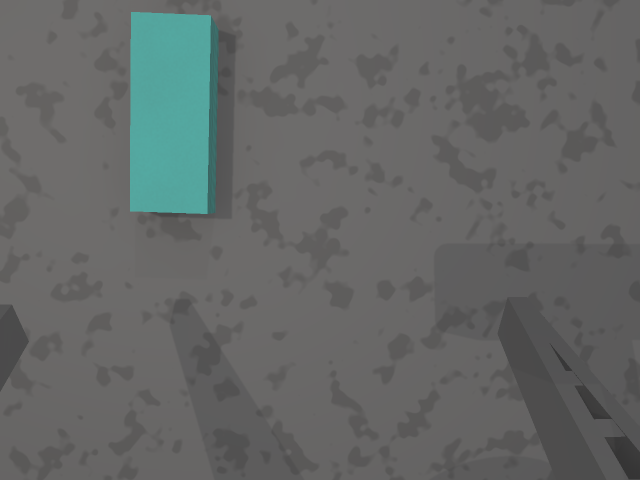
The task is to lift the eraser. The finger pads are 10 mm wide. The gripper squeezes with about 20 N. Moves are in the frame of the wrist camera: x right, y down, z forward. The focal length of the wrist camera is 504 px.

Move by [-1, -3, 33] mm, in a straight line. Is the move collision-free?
Yes

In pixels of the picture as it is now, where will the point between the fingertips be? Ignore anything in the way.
[274, 291]

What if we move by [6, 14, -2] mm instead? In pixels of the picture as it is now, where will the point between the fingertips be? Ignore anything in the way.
[291, 388]

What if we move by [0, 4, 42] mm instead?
[279, 309]

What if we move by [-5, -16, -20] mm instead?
[219, 244]

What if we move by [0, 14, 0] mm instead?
[263, 386]

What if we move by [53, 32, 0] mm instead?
[518, 473]

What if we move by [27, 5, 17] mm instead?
[383, 327]
